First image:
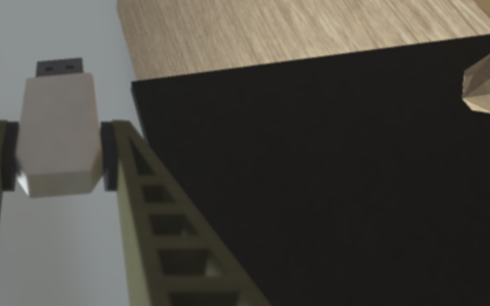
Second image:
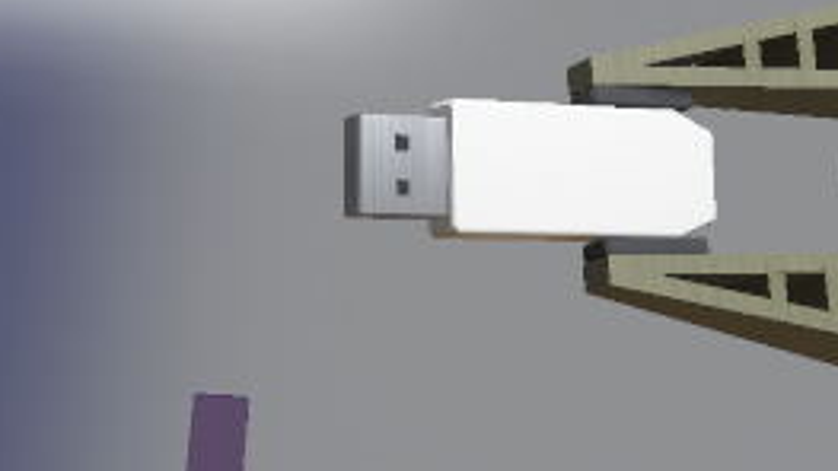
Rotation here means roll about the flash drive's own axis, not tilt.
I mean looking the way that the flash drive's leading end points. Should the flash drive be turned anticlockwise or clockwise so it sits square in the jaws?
Clockwise

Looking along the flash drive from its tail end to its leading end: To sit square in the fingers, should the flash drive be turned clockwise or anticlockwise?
Clockwise

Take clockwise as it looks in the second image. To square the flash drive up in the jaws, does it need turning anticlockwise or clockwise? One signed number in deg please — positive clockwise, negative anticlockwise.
-6

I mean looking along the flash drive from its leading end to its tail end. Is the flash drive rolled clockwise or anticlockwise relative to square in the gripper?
Clockwise
